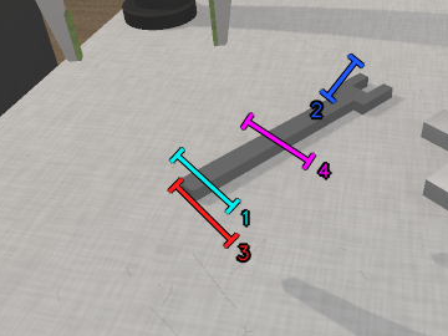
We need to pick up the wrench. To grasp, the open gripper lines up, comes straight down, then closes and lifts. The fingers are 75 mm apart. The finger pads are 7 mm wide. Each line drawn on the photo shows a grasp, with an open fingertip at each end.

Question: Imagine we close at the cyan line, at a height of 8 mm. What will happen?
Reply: It swings in the fingers, since they grip too far from its center of mass.
